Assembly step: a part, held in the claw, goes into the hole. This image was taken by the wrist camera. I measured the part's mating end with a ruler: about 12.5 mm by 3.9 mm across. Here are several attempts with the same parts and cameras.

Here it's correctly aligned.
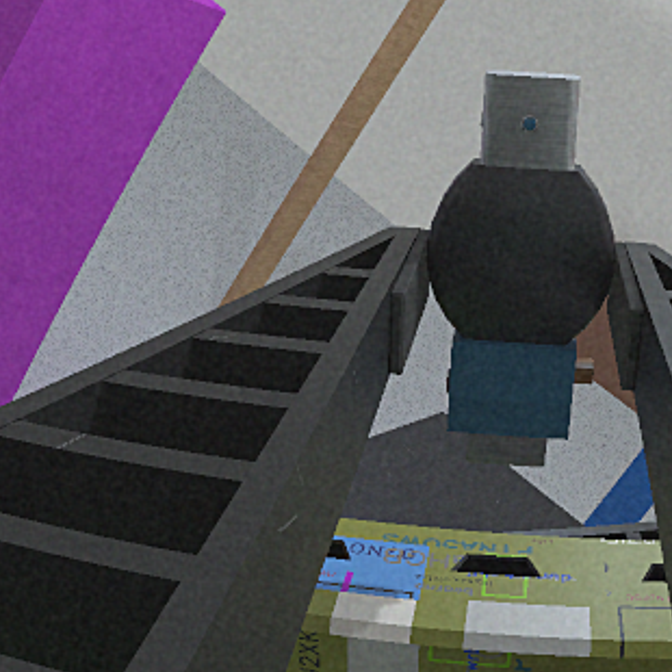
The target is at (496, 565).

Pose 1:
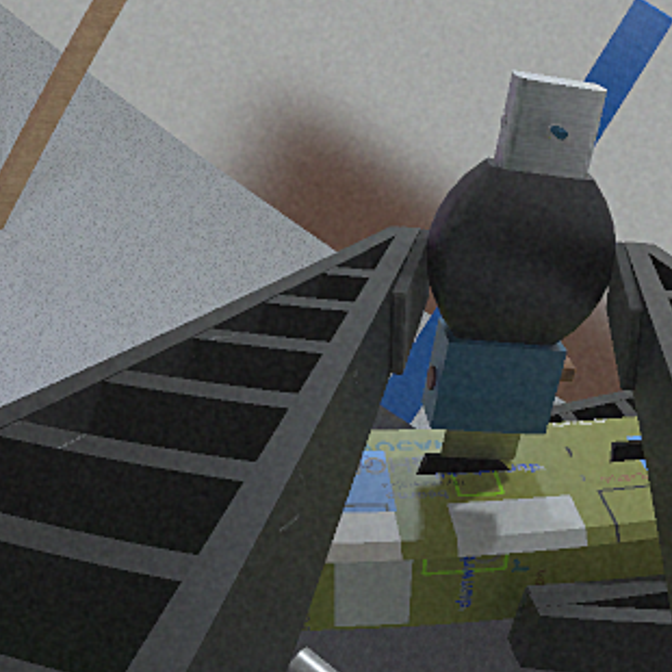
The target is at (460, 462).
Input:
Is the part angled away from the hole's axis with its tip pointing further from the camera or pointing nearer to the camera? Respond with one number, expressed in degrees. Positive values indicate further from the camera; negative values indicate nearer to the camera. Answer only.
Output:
-3
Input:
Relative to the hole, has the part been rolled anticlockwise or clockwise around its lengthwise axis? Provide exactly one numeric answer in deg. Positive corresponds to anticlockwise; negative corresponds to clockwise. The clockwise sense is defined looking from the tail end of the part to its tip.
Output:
0
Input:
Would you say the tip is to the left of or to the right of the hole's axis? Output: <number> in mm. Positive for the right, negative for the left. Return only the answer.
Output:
2.2
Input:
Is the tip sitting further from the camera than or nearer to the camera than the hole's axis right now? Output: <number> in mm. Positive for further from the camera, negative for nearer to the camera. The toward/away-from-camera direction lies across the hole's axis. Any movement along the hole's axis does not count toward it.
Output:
2.0

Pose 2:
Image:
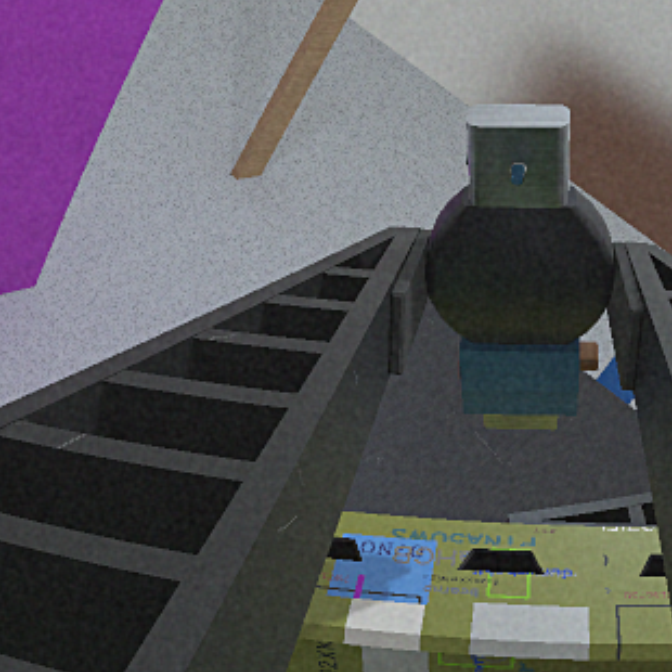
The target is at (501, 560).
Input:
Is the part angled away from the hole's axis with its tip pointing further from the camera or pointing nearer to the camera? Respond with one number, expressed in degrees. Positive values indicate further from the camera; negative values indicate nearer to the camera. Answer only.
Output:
13
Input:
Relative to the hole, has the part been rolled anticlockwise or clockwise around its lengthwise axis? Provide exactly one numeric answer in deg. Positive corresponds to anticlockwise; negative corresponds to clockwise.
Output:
0
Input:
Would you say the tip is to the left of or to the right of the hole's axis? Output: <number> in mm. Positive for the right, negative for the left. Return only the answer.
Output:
2.2
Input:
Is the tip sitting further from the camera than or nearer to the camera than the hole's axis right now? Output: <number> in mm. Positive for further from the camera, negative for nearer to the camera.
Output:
10.2

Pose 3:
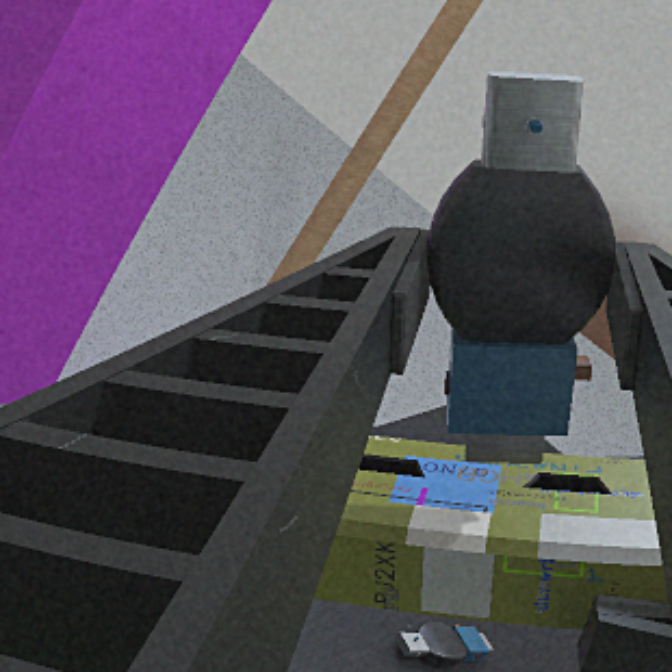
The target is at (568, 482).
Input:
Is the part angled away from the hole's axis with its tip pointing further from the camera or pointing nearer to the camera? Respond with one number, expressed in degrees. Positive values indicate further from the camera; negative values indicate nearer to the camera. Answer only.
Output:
1
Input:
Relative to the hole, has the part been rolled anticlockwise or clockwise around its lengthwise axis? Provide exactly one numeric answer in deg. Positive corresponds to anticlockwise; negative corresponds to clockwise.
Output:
9
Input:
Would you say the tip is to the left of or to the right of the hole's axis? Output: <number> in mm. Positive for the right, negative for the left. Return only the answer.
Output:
-11.3
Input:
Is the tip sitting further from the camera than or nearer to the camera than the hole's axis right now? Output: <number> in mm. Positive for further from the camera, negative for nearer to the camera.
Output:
-8.9

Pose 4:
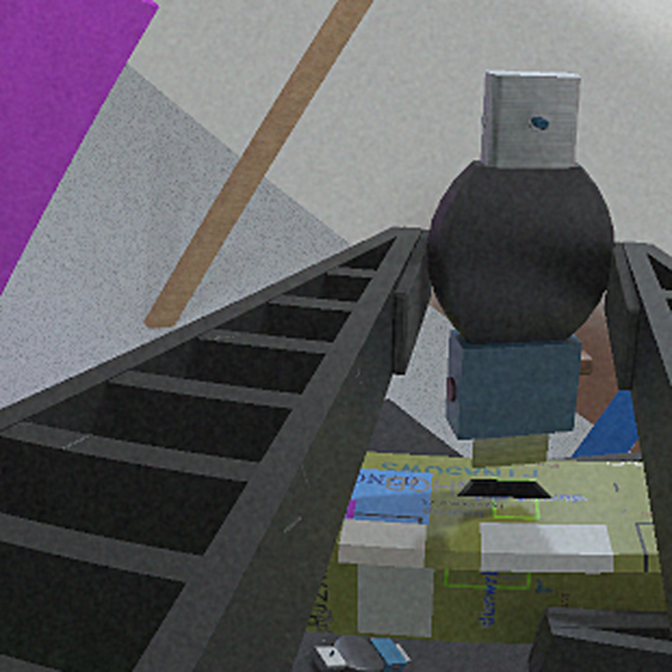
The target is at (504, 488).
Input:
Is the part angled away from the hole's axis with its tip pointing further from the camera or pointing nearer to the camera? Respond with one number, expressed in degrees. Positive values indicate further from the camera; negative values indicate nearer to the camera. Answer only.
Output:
0
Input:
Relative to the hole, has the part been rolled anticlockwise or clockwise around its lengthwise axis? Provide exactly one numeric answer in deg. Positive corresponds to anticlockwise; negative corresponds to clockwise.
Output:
14
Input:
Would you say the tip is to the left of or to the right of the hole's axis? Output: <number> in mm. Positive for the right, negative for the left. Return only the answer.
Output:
-0.1
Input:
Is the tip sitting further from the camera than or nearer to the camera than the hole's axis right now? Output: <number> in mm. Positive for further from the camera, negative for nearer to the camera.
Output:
-0.4
